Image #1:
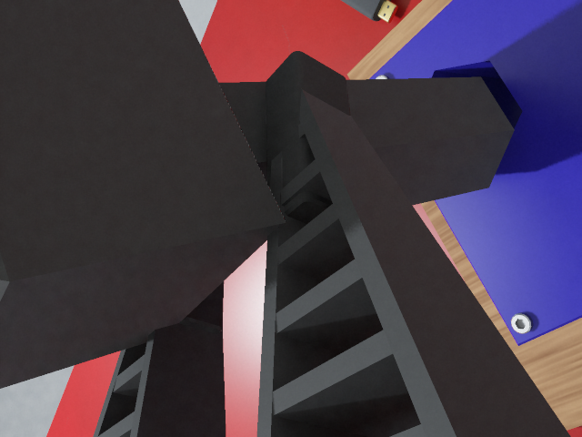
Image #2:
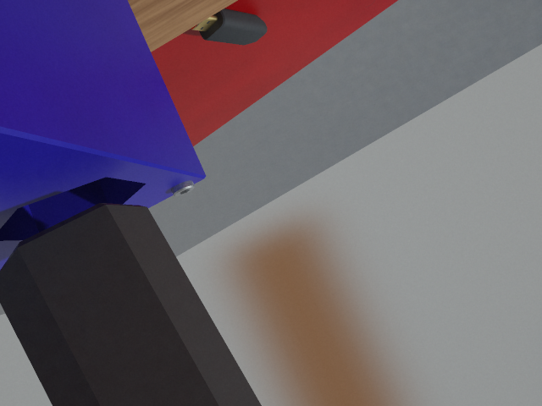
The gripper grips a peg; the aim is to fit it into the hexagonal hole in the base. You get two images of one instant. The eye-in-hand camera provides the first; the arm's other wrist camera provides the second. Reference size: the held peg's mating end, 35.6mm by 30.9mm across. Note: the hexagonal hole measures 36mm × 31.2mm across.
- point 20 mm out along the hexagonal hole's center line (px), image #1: (429, 117)
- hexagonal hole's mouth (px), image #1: (463, 118)
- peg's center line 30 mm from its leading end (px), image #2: (137, 362)
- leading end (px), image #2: (70, 239)
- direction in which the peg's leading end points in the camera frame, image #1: [0.75, -0.16, 0.65]
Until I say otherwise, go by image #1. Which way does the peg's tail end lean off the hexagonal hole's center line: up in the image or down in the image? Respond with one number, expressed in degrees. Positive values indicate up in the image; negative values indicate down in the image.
-3
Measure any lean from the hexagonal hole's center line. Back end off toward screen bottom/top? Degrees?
Toward screen bottom, 3°
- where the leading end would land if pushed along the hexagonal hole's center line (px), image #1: (472, 135)
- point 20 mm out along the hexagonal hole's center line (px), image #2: (103, 292)
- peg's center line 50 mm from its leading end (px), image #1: (340, 150)
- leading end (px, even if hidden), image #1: (460, 135)
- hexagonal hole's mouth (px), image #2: (71, 211)
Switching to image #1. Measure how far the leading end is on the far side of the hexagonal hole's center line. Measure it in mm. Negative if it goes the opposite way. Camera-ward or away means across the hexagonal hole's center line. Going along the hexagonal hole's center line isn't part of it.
-2.8
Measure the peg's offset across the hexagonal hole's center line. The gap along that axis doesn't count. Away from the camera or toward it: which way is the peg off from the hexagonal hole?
toward
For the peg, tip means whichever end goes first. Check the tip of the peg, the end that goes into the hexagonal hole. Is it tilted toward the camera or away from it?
Toward the camera
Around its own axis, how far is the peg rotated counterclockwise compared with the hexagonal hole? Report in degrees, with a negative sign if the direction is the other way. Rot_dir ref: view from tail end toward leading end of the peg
0
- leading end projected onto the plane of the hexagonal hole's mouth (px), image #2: (57, 209)
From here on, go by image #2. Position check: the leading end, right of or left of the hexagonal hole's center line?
left
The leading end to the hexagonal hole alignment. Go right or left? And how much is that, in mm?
right, 2.4 mm
